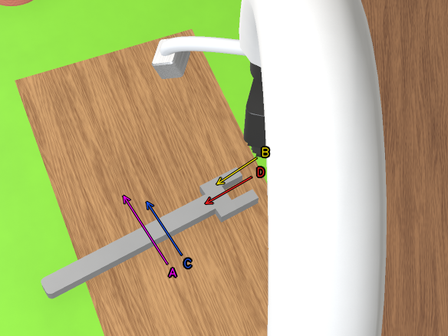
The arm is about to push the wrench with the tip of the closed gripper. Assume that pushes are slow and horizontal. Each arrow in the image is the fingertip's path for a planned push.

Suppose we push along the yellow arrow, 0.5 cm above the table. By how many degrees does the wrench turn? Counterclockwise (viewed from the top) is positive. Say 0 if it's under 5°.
0
